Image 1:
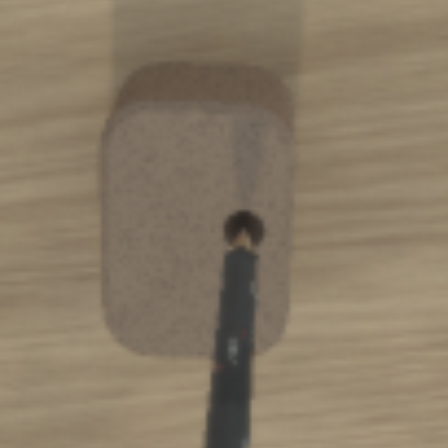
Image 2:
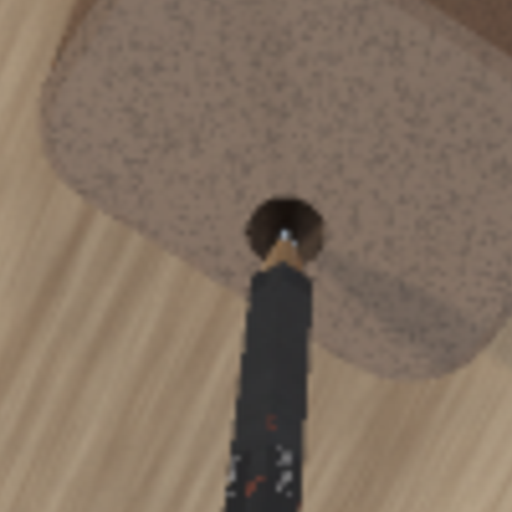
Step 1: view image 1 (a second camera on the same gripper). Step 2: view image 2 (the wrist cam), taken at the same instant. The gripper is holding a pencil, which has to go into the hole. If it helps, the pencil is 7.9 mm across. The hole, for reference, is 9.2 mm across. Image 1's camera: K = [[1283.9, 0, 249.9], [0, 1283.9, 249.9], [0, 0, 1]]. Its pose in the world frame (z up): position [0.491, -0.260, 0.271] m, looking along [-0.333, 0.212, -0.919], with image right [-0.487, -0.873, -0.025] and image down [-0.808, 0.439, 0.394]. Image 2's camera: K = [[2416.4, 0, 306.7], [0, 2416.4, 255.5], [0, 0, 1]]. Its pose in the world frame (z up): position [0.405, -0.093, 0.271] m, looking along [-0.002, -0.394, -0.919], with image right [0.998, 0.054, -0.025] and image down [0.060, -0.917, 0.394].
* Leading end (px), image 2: (286, 234)
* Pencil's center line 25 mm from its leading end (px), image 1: (239, 279)
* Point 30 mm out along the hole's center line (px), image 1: (239, 288)
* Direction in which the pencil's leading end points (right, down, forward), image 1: [0.03, -0.39, 0.92]
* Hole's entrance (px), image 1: (243, 230)

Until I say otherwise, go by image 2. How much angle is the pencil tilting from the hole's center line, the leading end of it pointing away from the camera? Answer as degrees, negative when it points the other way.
0.0
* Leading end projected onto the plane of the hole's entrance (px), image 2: (286, 233)
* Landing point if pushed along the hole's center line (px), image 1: (243, 230)
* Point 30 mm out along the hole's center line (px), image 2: (276, 343)
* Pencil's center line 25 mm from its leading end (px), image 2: (278, 324)
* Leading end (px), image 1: (243, 231)
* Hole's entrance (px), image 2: (286, 233)

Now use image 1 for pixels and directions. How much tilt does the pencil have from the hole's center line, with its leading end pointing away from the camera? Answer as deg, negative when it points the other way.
0.0

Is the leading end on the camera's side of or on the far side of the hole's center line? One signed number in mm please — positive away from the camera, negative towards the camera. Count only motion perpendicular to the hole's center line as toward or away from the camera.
0.0
